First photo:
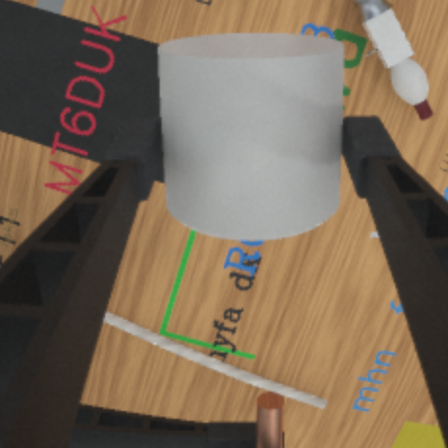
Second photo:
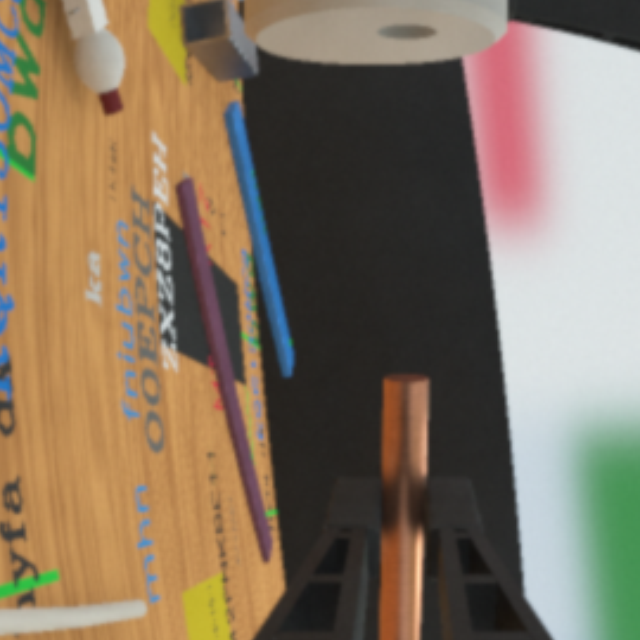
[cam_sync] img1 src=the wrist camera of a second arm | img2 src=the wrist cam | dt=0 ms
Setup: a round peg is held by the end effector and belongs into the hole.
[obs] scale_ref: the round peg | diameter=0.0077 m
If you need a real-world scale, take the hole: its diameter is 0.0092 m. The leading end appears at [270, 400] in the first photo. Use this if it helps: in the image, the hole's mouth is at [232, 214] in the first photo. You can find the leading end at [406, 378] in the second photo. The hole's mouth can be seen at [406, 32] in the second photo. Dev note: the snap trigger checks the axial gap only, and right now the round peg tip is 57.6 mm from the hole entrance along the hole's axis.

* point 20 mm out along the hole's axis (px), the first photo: [234, 288]
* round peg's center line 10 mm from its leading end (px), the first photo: [269, 425]
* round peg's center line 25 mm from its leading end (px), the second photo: [403, 513]
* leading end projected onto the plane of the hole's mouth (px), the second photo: [406, 45]
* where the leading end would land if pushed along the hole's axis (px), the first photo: [270, 213]
